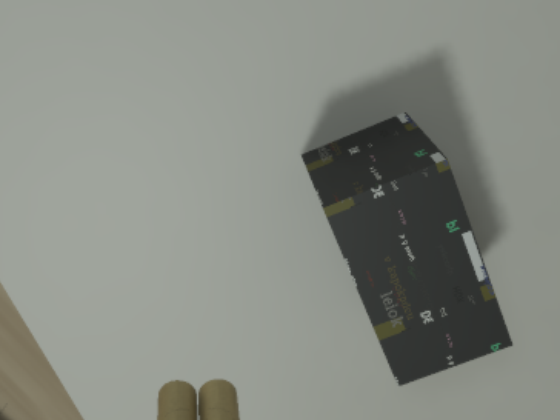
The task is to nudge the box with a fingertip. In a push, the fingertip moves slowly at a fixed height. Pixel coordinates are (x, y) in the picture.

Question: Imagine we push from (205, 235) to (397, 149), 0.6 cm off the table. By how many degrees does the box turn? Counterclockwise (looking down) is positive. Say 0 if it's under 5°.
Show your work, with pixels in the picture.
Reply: In the picture, it goes mostly right.
The center of mass is at (401, 245). Projected to the push's height, it's at (389, 223).
The push's line passes above the center of mass.
Pushing right, above the center of mass, turns it clockwise.
Answer: -57
